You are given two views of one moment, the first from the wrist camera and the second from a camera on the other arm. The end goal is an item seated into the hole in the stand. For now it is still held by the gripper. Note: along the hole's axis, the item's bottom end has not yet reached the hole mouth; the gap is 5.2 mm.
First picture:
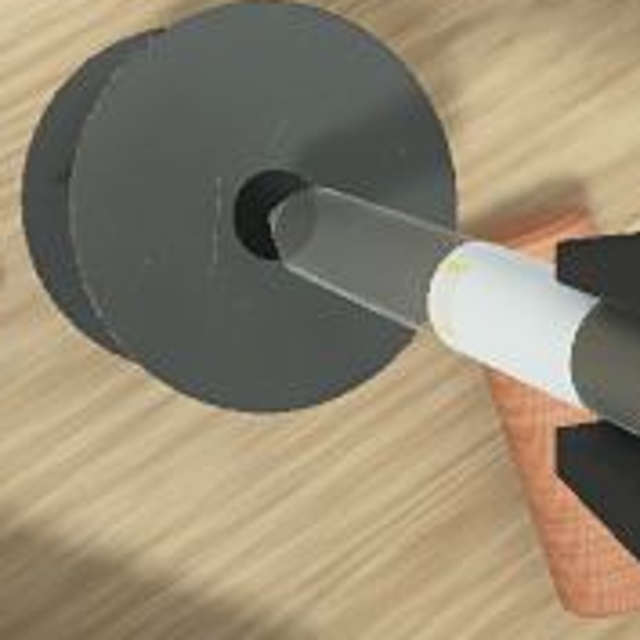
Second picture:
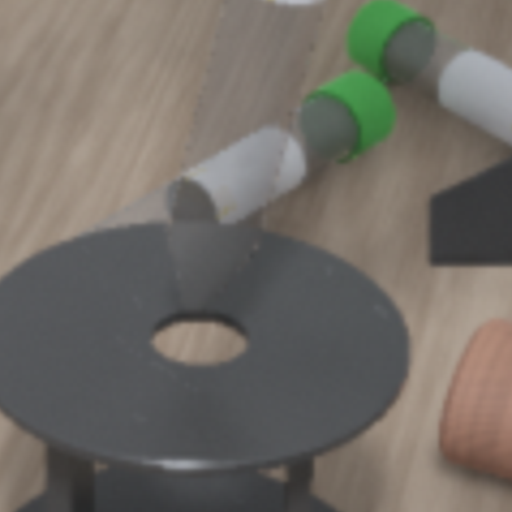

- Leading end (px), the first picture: (278, 217)
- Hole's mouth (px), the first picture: (275, 215)
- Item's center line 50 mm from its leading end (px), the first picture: (512, 311)
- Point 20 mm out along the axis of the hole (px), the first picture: (330, 221)
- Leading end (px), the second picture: (193, 305)
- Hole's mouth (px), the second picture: (200, 336)
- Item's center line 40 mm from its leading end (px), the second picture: (272, 11)
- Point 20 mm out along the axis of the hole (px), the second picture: (204, 195)
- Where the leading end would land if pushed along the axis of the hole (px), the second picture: (193, 341)
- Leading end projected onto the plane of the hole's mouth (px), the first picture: (265, 215)
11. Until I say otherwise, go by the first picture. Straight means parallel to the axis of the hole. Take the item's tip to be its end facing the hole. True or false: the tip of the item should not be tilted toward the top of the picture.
True
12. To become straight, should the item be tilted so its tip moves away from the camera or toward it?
It should be tilted so its tip moves away from the camera.
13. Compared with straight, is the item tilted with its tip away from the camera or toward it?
It's tilted with its tip toward the camera.
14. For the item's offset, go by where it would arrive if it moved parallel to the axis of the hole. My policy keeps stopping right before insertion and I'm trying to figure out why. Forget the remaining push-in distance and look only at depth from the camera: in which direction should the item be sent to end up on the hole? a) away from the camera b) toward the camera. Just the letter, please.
a
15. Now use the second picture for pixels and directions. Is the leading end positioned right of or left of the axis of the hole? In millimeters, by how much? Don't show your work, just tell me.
Left, 1 mm
